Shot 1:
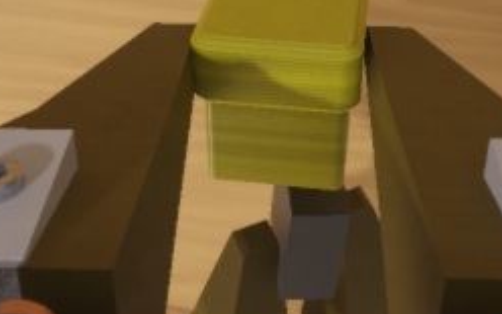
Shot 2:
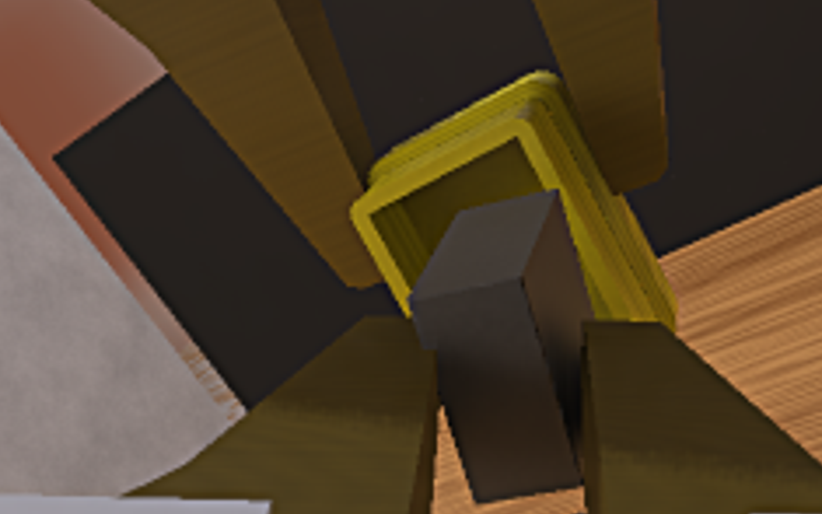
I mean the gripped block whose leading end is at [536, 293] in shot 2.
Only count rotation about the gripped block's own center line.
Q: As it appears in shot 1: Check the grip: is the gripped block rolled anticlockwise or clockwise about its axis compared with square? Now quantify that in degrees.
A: 17 deg clockwise

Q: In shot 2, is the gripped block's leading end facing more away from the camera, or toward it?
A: Away
